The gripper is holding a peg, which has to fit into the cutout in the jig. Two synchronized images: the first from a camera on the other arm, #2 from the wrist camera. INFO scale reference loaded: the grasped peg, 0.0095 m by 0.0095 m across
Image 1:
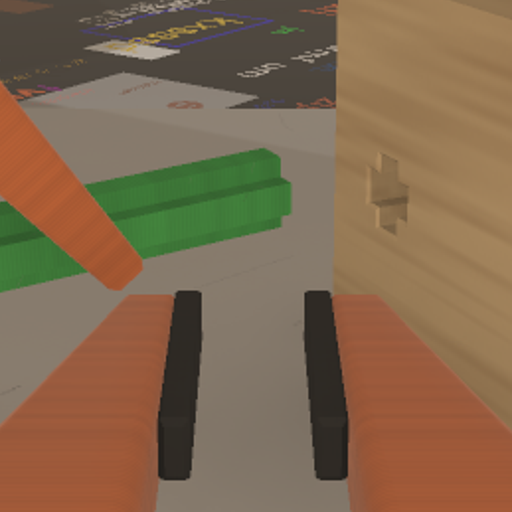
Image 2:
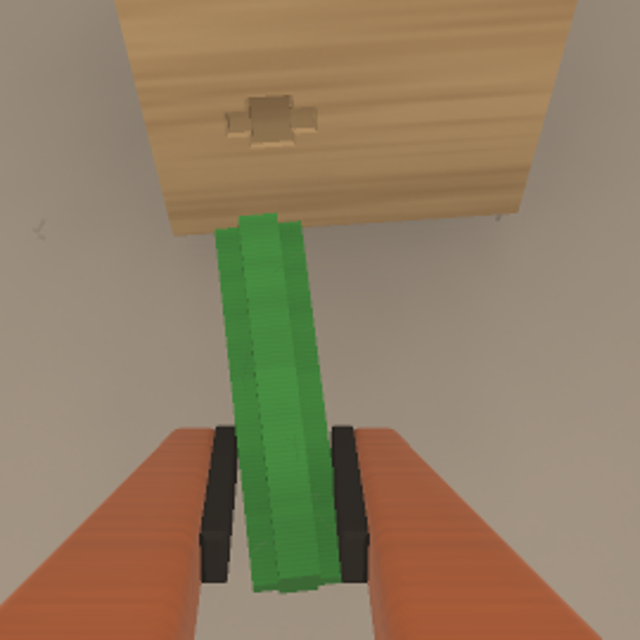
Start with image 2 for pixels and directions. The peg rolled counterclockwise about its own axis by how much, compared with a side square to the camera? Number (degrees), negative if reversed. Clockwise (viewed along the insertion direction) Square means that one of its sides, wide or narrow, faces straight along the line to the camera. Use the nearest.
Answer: -2
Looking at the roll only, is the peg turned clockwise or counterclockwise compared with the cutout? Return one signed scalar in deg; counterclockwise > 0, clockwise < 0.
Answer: -2
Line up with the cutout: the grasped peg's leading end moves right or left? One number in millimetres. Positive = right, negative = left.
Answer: 2.1
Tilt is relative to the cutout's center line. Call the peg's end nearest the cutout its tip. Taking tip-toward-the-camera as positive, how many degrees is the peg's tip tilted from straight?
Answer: 3 degrees
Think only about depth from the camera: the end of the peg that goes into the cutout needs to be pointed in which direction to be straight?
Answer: Away from the camera
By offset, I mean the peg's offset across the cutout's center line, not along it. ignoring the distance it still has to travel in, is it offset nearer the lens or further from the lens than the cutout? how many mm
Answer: nearer the lens, 2.6 mm
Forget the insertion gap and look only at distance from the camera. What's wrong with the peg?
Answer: Too close to the camera.
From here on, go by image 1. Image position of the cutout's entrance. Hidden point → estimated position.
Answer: (386, 195)
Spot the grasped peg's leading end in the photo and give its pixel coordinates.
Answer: (273, 187)
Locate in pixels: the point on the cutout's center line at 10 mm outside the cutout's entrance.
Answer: (318, 205)
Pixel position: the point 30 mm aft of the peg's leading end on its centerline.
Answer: (53, 235)
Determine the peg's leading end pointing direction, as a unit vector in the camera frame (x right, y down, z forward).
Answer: [0.88, -0.22, 0.42]
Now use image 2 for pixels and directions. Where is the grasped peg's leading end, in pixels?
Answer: (258, 233)
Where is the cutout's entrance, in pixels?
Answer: (270, 122)
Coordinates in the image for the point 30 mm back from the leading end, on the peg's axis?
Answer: (288, 496)
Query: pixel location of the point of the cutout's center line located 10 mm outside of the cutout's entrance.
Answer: (275, 199)
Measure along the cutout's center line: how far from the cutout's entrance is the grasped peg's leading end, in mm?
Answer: 15.5 mm
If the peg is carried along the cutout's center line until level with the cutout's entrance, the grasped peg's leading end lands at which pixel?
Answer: (251, 111)
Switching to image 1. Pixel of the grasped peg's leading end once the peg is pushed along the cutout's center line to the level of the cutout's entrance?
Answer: (379, 172)
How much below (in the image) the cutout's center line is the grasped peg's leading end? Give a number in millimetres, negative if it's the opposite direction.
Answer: -3.2
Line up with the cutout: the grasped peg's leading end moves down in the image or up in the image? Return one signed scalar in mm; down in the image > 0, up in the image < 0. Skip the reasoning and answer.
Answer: 3.2
